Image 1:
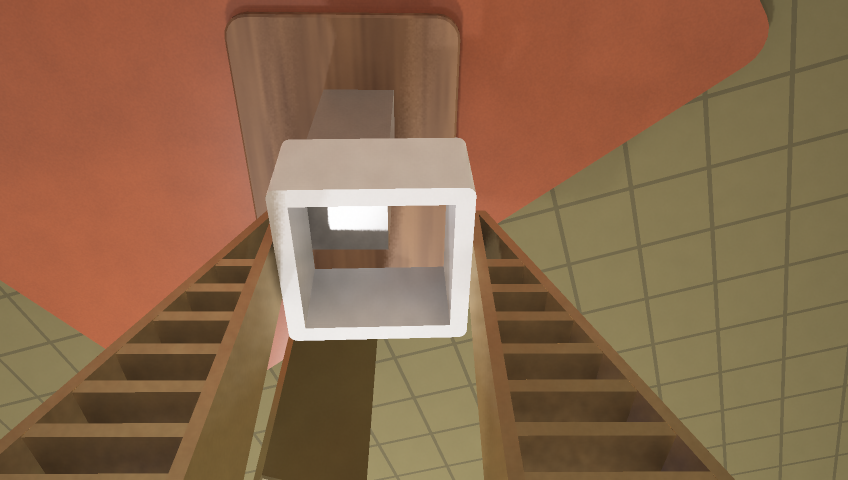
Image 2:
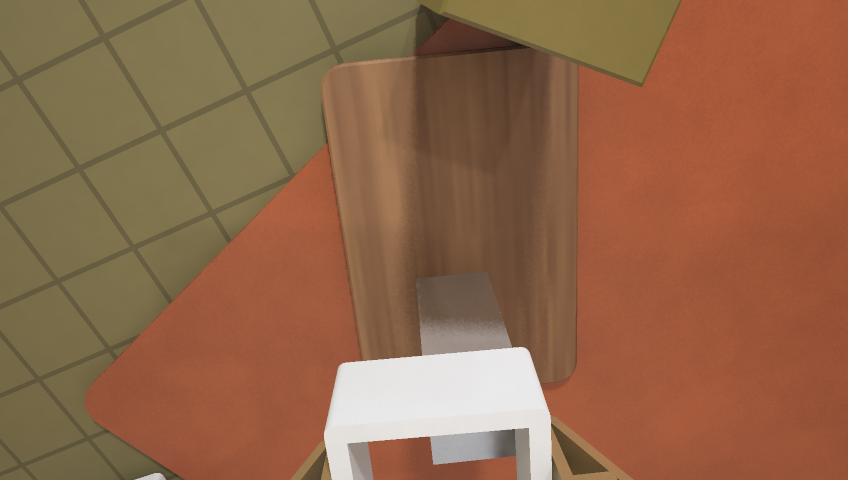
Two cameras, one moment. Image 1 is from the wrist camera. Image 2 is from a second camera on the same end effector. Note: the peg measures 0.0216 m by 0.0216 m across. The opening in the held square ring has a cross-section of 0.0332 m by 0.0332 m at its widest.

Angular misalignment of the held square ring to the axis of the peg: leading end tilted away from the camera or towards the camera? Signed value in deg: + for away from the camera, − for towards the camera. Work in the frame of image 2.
+2

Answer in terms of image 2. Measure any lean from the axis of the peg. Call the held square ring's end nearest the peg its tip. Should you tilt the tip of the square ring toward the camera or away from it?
toward

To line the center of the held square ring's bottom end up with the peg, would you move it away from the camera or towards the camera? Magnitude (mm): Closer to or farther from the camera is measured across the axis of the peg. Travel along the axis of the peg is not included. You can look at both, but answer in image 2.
towards, 0.2 mm

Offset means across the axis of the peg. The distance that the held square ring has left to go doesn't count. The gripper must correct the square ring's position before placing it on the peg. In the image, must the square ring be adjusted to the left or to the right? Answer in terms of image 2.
To the right

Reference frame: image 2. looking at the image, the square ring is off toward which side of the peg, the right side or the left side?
the left side

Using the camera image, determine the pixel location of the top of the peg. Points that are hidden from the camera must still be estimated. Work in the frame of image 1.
(343, 213)

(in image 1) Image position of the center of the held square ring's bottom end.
(377, 214)

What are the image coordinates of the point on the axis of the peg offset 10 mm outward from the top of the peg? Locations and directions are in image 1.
(339, 236)

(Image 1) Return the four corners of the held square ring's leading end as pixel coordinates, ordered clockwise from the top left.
(280, 138), (466, 137), (458, 278), (301, 281)

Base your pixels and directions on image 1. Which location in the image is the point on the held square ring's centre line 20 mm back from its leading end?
(375, 266)

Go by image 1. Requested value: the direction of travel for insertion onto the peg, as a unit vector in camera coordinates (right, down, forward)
[-0.01, -0.57, 0.82]

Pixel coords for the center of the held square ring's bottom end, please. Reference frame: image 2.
(440, 433)

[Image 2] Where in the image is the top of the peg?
(476, 422)

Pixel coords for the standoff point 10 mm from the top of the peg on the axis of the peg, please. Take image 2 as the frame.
(482, 454)

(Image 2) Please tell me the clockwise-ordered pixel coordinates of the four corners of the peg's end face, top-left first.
(424, 388), (522, 378), (525, 454), (433, 464)

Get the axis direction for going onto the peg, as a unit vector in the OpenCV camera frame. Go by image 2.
[-0.05, -0.39, 0.92]

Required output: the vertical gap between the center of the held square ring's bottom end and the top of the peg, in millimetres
1.5 mm

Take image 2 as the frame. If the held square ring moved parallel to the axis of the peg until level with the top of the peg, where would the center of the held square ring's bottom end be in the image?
(440, 428)

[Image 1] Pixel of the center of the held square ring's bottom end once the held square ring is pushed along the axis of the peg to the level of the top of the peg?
(377, 211)
